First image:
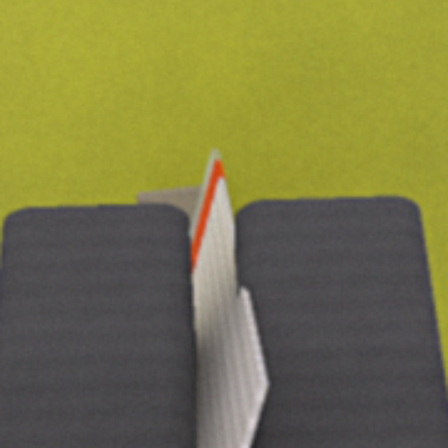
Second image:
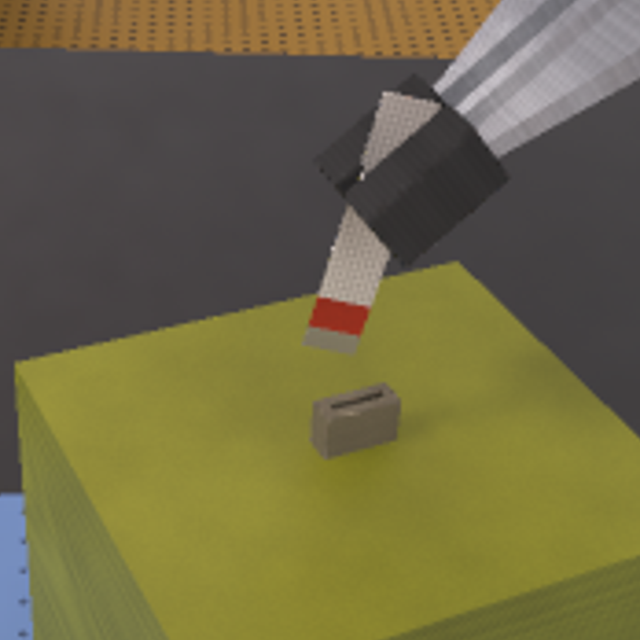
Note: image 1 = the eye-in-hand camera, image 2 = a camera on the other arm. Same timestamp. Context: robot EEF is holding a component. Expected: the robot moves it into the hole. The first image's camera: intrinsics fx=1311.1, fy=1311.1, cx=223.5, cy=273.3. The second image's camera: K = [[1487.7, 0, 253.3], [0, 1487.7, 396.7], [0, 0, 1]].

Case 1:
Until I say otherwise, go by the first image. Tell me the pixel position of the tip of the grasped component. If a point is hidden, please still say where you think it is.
(199, 208)

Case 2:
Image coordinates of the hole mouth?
(181, 277)

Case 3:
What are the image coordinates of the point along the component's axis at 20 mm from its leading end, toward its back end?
(209, 285)

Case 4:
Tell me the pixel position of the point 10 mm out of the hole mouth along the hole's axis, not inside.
(175, 283)

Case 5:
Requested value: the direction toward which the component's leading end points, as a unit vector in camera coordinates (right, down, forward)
[-0.05, -0.30, 0.95]

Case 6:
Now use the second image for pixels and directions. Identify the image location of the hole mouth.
(357, 399)

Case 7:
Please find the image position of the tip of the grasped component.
(328, 349)

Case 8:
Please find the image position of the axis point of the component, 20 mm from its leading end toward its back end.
(361, 251)

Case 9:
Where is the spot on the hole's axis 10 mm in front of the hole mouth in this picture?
(362, 356)

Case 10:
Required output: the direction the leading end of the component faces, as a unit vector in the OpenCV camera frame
[-0.26, 0.84, 0.48]

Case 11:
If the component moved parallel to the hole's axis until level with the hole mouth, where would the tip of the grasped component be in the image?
(323, 398)

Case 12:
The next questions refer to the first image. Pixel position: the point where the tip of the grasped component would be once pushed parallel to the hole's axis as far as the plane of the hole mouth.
(203, 209)

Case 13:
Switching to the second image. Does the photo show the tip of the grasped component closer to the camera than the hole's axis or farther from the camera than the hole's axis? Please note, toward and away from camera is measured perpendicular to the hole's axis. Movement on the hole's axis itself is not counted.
Closer

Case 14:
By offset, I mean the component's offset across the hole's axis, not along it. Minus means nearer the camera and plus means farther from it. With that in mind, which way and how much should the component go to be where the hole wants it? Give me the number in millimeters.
+0.7 mm

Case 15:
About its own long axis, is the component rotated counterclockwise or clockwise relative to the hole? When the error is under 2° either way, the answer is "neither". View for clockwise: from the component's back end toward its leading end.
Clockwise

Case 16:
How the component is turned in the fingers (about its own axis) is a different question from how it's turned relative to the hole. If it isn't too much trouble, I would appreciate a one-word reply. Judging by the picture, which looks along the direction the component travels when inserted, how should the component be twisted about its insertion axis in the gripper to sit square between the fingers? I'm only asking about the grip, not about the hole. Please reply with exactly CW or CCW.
CCW

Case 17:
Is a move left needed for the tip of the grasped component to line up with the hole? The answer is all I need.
No

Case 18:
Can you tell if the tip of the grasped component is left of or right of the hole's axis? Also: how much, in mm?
6.2 mm left

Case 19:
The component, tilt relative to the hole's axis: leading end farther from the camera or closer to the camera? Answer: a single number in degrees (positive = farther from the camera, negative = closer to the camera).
-10

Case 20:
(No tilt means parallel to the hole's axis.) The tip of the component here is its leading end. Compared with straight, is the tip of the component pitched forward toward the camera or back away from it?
The tip is pitched forward toward the camera.

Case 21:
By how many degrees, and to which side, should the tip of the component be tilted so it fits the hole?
12° to the right

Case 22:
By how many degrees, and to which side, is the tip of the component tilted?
12° to the left
